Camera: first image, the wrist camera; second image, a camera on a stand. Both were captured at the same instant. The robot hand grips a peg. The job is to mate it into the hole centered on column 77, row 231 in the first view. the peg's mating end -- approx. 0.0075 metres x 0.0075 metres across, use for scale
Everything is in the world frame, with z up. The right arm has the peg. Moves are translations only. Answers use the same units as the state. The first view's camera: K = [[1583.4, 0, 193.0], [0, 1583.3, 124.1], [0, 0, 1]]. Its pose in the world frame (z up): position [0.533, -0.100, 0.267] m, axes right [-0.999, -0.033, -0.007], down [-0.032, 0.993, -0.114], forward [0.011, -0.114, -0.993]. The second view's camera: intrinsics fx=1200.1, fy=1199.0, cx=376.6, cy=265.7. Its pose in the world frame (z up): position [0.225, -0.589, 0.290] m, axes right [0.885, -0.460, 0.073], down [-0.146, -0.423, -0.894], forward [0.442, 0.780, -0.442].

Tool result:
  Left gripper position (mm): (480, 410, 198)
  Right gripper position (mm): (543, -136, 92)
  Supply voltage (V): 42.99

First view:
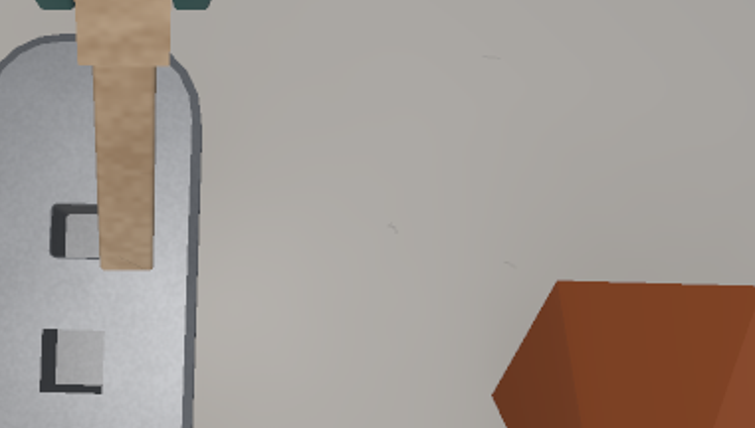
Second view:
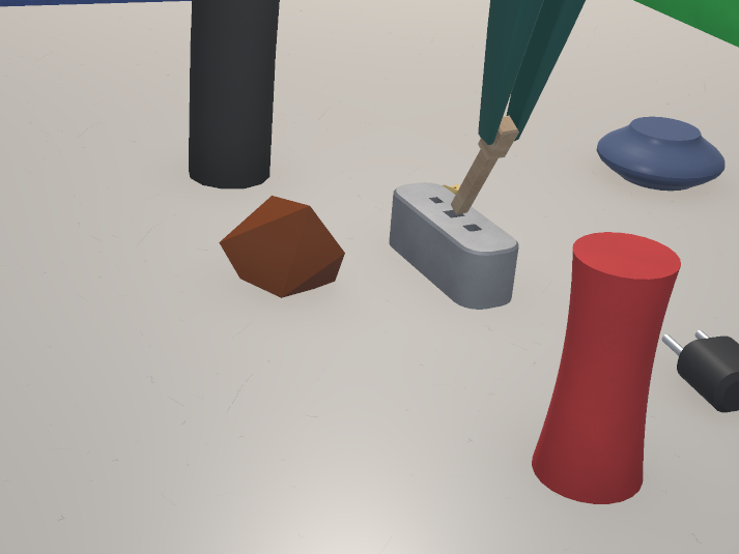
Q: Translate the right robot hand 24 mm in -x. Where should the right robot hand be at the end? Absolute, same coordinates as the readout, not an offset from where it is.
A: (519, -136, 92)
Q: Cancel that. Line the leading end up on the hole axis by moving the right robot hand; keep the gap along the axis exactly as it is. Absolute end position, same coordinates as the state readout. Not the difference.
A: (551, -139, 92)
